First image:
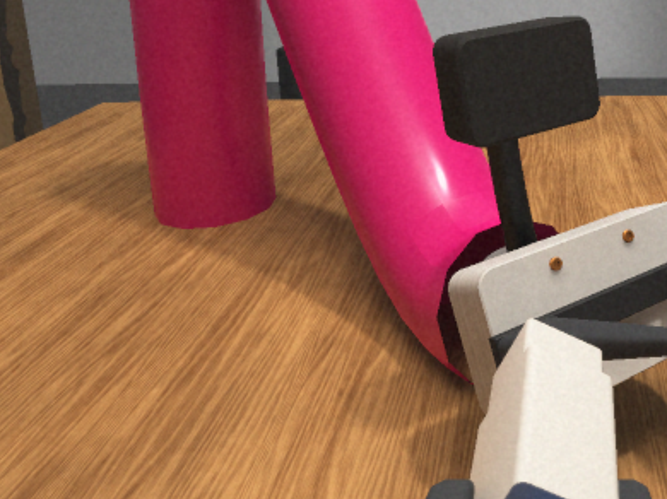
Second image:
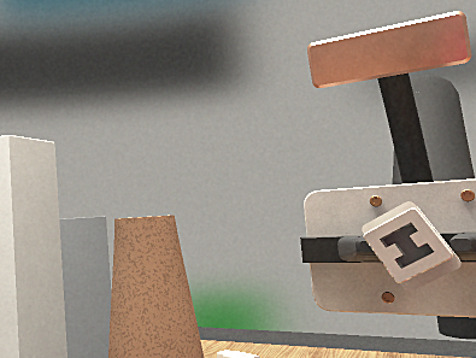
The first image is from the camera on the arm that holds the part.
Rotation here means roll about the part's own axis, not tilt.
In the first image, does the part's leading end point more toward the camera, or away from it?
Away
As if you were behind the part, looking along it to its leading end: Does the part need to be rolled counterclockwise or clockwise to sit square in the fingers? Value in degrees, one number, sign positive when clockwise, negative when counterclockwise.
-28.1
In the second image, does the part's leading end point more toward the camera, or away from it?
Toward
